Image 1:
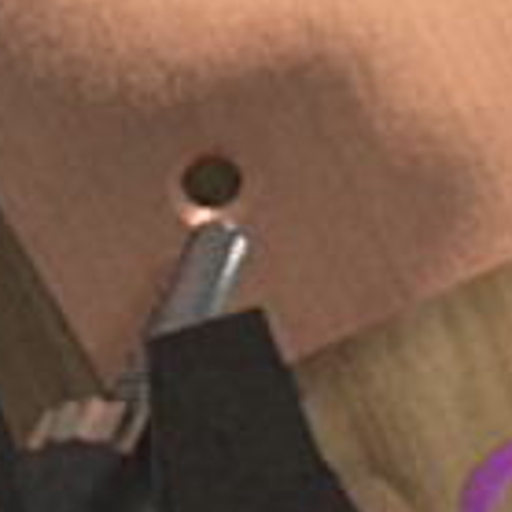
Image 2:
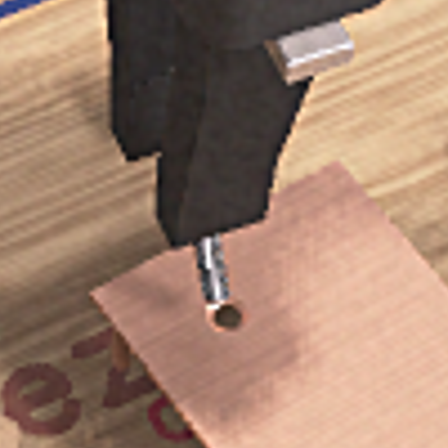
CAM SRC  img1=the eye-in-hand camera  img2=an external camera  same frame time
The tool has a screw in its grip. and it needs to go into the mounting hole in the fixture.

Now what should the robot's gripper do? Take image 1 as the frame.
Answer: Tilt the screw's rear end 20° right and 7° toward the camera, pivoting on its tip. Move the screw 2.6 mm toward the camera. Then slide it straight in.
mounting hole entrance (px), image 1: x=212, y=186
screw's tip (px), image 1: x=218, y=241
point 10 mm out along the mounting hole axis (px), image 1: x=218, y=227
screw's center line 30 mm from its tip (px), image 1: x=127, y=433
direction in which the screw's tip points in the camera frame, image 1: [0.33, -0.43, 0.84]
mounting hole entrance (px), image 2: x=226, y=314
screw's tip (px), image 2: x=216, y=296
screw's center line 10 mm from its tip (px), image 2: x=210, y=259
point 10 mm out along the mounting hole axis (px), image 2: x=229, y=288
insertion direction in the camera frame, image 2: [-0.04, 0.64, 0.77]
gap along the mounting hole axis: 7.6 mm
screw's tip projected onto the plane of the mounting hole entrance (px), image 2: x=214, y=315
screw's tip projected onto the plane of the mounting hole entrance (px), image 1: x=213, y=210

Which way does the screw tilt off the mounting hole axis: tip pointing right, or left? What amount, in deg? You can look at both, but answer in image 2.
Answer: right, 13°

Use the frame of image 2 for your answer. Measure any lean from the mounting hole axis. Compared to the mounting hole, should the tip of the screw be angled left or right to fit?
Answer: Left.
